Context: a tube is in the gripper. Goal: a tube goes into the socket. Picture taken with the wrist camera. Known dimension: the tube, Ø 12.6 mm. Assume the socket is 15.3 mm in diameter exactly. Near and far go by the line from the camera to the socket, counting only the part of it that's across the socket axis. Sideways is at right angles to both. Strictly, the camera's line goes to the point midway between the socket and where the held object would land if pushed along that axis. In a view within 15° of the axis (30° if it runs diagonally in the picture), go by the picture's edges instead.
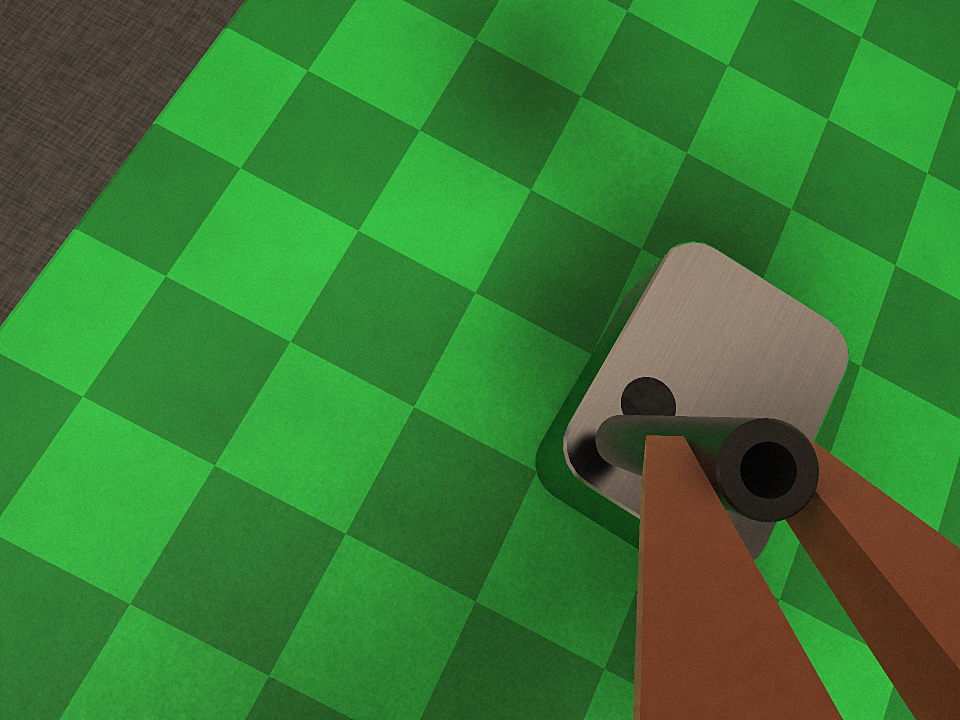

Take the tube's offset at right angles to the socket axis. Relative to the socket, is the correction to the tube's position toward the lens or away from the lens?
Away from the lens
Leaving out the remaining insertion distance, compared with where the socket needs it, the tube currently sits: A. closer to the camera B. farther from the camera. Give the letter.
A
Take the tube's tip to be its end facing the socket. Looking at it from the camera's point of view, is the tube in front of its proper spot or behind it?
front
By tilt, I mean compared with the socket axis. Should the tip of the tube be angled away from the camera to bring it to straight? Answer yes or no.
no
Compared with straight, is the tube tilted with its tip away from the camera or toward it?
It's tilted with its tip away from the camera.
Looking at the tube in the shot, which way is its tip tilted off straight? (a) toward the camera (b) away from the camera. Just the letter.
b
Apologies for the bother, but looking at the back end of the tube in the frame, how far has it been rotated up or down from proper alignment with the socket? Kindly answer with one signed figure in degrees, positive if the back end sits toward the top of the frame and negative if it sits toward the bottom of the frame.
-6°
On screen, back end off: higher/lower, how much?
Lower, 6°
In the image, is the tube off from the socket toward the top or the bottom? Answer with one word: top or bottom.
bottom
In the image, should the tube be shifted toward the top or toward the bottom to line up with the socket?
Toward the top
